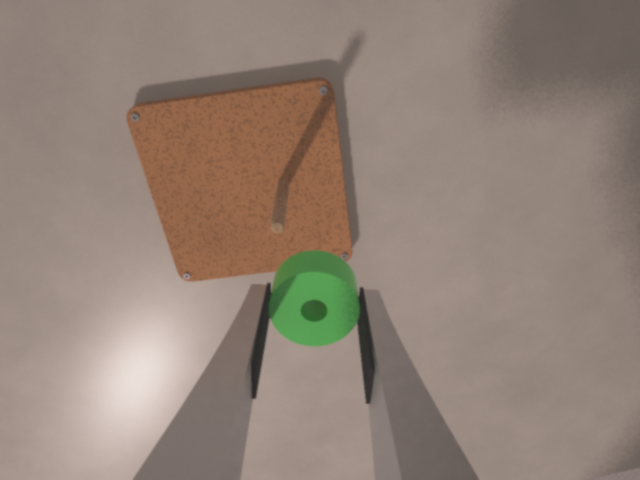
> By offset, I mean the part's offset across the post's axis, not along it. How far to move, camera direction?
6 mm toward the camera.
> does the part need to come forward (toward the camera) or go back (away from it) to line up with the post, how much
forward, 6 mm
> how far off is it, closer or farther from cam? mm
farther, 6 mm
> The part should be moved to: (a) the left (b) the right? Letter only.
a
